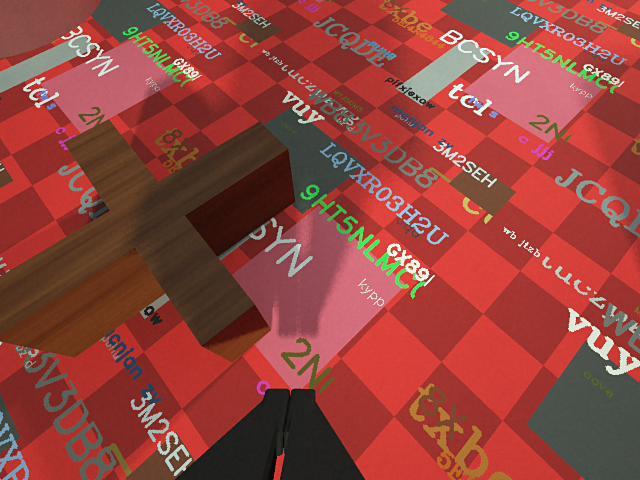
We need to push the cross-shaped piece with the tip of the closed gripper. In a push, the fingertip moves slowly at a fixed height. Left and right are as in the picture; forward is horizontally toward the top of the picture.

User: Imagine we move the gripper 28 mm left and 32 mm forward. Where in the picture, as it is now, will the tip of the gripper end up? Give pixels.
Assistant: (213, 297)

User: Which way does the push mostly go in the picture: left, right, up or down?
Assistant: up

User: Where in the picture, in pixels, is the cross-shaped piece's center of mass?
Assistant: (168, 237)

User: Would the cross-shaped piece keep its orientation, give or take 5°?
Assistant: Yes.

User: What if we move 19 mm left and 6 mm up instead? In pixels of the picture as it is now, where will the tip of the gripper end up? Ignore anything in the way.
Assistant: (224, 398)

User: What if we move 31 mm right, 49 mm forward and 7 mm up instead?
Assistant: (382, 244)
